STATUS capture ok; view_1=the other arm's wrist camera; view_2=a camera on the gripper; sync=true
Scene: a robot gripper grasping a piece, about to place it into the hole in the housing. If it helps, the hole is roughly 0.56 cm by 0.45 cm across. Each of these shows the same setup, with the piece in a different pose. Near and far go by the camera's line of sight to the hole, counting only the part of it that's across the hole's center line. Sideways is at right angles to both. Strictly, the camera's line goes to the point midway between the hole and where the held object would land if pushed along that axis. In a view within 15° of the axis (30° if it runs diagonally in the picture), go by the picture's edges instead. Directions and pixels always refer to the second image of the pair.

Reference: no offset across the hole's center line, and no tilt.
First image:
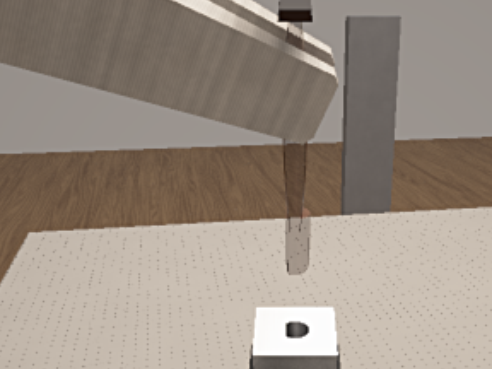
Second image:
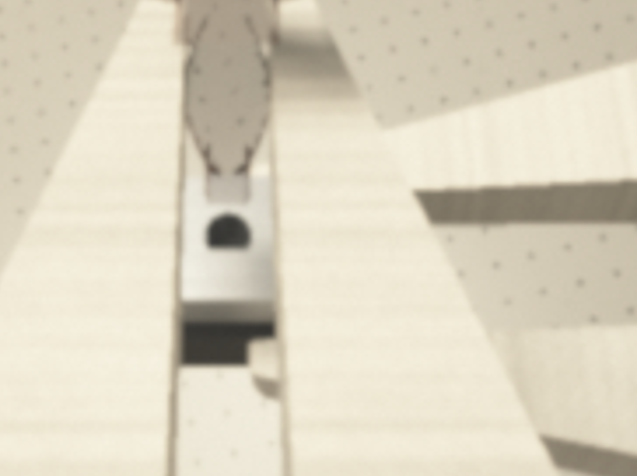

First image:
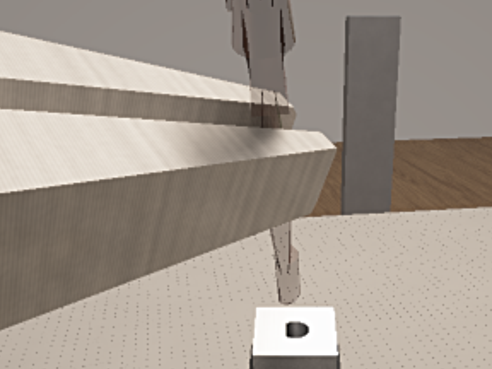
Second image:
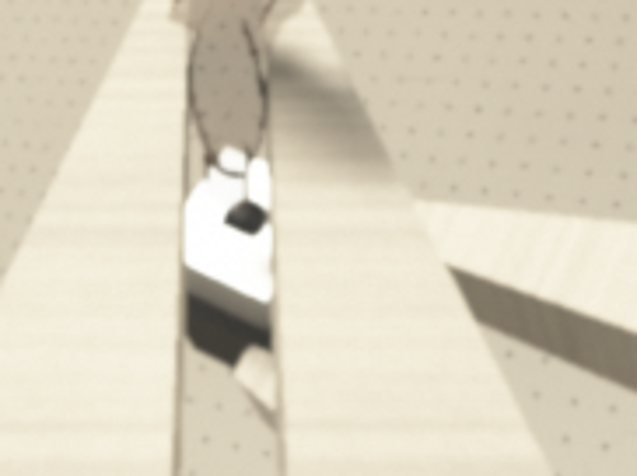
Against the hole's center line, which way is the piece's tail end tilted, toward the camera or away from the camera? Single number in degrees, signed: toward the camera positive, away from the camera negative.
16

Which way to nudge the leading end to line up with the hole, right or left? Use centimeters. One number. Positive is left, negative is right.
-0.06

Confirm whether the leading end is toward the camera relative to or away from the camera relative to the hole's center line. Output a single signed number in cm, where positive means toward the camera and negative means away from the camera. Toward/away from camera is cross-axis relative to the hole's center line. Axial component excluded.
0.15

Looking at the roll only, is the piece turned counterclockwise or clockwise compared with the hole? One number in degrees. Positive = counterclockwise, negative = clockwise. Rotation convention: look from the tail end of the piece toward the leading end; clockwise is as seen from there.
3

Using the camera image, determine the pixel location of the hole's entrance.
[244, 220]
